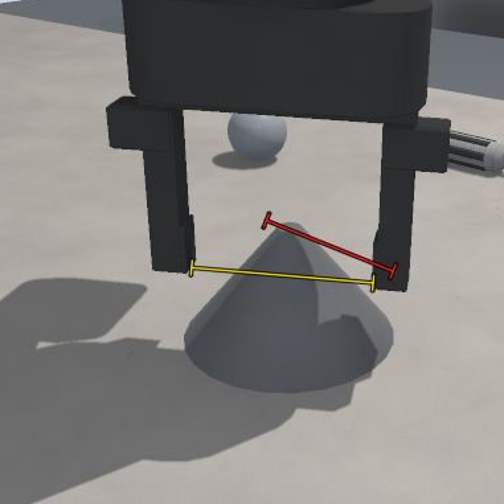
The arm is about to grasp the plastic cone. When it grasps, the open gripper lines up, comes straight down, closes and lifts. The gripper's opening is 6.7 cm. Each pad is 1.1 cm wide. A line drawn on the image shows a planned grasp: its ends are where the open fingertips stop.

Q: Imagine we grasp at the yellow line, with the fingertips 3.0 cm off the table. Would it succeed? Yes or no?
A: No
